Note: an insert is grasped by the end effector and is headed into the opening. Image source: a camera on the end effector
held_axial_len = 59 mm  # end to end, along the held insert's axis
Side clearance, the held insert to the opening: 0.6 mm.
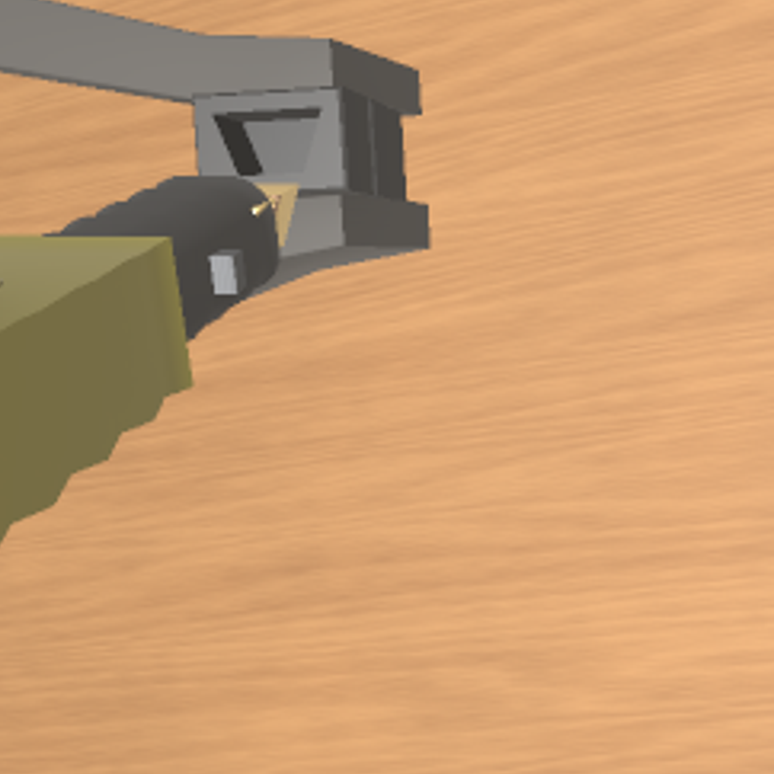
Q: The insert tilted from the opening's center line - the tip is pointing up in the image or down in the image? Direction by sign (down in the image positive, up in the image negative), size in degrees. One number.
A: -16
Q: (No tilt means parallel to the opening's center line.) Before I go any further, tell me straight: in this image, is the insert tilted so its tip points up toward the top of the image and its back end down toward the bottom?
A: Yes
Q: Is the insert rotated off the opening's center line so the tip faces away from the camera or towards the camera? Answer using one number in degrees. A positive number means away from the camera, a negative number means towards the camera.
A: 5
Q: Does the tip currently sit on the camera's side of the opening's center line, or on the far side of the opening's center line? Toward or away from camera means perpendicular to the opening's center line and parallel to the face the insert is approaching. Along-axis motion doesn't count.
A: camera's side
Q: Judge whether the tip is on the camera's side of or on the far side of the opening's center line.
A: camera's side
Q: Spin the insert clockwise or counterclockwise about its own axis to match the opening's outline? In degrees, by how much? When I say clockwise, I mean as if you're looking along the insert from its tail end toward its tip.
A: counterclockwise, 4°
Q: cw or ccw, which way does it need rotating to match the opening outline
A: ccw
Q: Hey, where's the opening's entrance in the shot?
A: (269, 142)
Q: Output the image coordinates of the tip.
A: (247, 213)
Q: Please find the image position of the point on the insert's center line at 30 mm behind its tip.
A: (85, 309)
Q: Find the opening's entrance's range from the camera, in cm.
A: 14.7 cm
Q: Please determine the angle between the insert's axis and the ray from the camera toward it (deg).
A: 26°
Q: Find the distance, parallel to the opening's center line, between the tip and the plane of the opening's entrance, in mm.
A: 21.2 mm
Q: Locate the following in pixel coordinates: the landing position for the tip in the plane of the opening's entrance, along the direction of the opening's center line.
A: (328, 223)
